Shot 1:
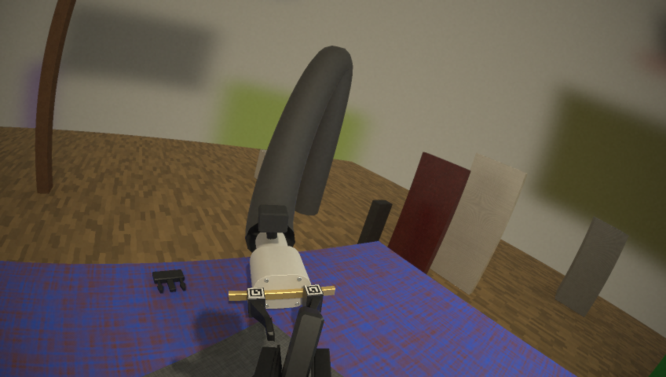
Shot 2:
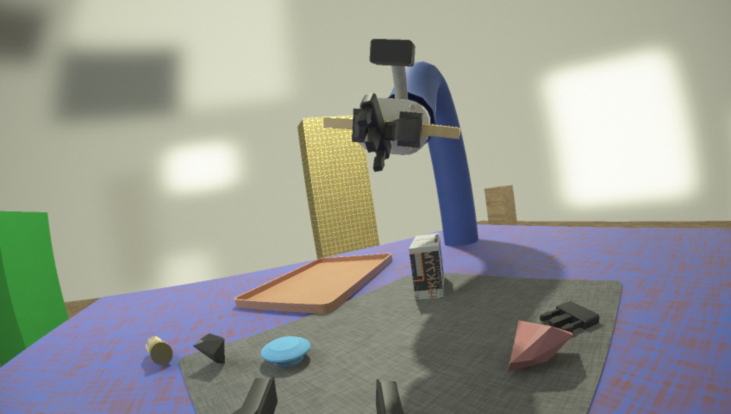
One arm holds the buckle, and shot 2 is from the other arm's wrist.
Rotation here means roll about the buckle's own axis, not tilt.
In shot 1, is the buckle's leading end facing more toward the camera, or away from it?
away
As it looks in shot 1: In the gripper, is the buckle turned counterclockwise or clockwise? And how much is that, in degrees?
clockwise, 15°
